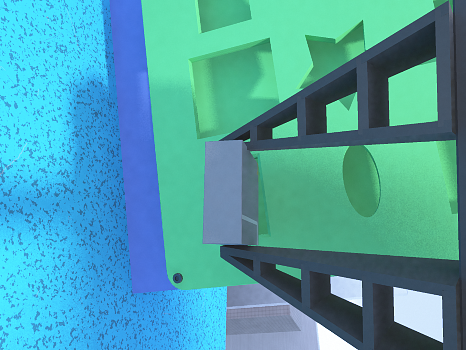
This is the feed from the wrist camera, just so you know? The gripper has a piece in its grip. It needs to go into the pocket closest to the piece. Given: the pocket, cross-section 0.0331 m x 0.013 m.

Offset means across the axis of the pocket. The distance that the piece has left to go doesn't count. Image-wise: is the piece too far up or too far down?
Too far down

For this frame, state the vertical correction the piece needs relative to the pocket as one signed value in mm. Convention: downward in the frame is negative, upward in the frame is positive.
+3.6 mm

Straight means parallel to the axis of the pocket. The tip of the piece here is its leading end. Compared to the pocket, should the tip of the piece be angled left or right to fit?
Right.

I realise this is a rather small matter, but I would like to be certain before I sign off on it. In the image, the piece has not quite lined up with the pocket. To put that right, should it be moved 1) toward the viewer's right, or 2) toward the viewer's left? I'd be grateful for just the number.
2

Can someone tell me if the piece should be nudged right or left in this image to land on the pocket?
It should be nudged left.

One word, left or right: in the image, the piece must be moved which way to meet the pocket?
left

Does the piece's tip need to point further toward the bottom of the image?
No

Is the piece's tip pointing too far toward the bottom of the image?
Yes

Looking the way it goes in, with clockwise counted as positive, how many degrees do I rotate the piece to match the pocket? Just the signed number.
-7

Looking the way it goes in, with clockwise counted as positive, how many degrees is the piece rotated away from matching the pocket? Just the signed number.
+7
